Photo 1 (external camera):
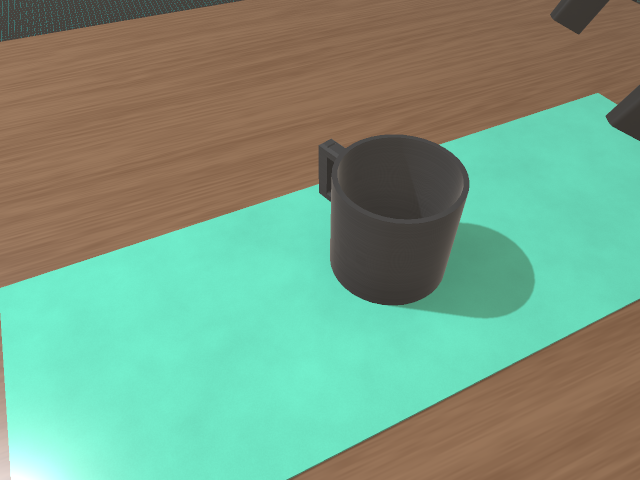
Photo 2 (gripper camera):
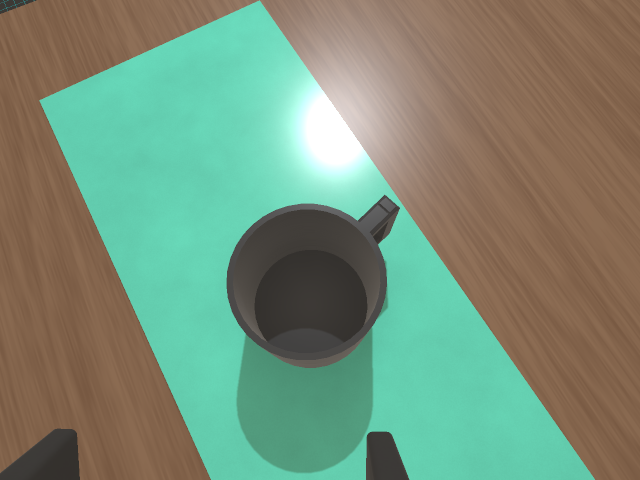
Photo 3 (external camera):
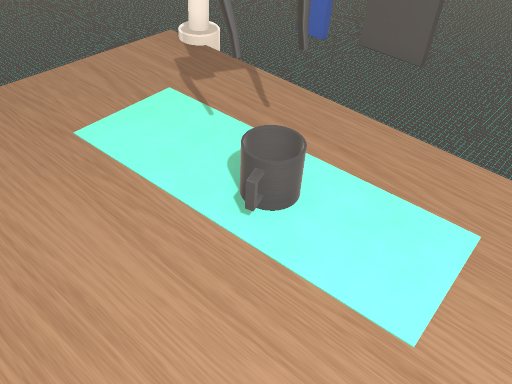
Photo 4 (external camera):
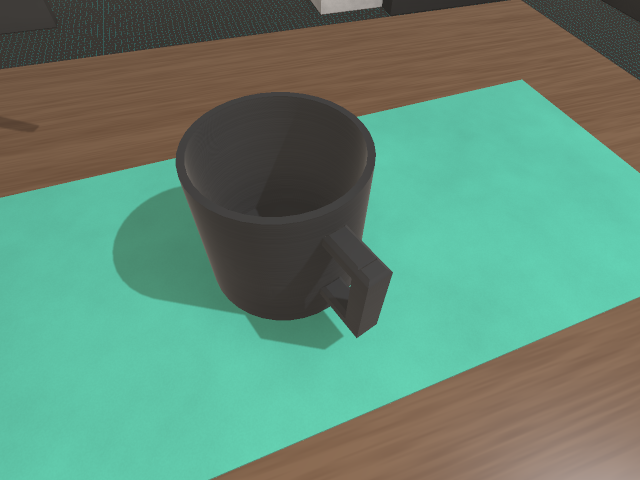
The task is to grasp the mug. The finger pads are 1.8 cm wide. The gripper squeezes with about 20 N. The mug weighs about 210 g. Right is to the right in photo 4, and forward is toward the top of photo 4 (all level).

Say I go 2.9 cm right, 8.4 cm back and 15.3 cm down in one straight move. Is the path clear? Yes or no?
No
